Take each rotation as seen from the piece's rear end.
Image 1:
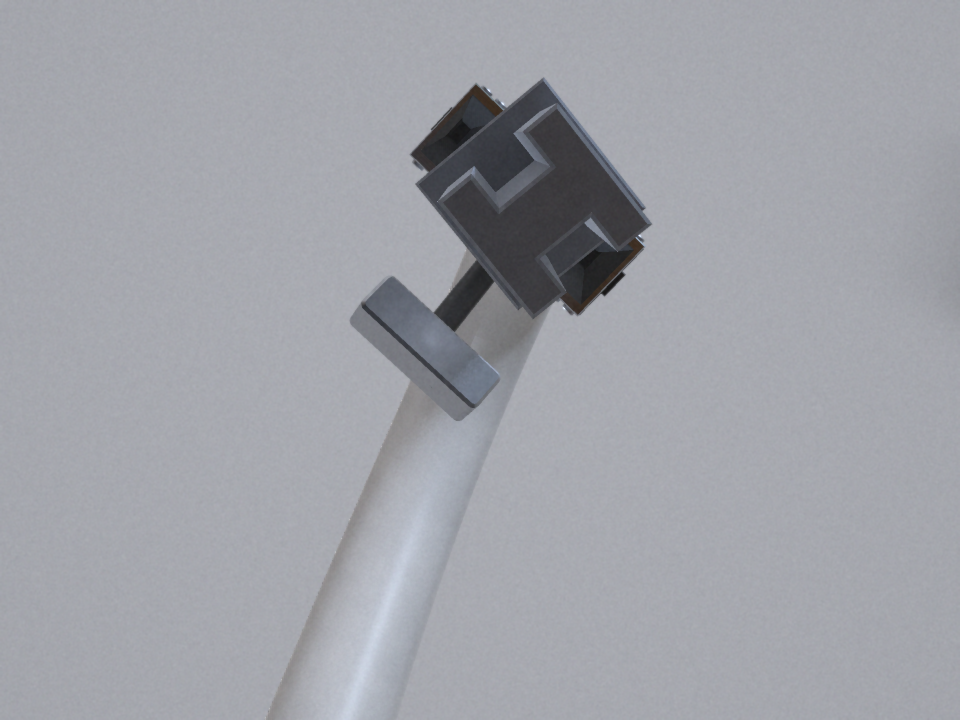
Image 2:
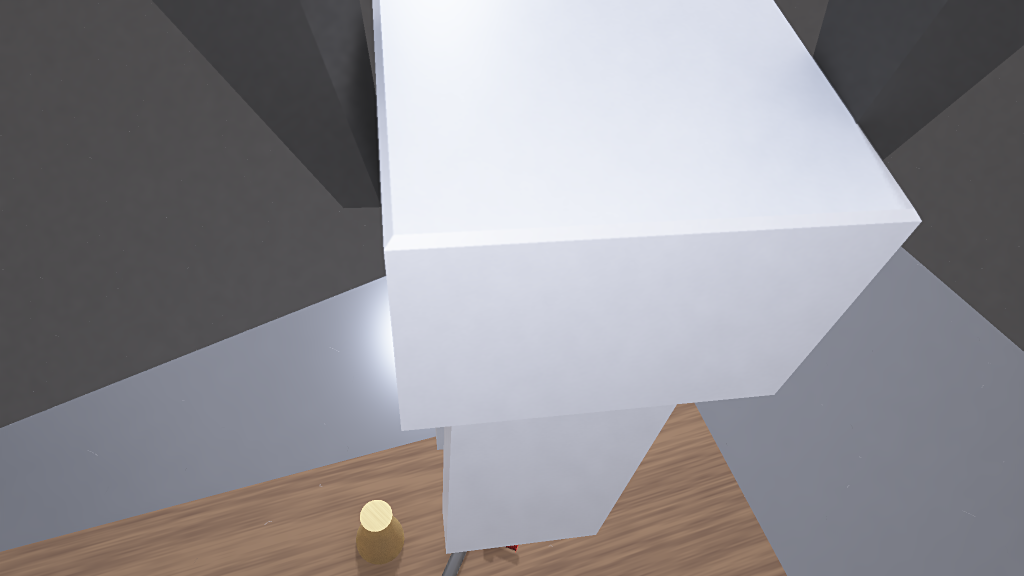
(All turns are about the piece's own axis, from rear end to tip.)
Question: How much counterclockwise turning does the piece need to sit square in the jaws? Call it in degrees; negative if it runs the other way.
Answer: -7
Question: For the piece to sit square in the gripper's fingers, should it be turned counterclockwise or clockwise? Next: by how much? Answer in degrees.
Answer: clockwise, 7 deg
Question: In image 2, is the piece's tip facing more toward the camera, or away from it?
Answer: away
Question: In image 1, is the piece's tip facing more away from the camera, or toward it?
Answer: toward
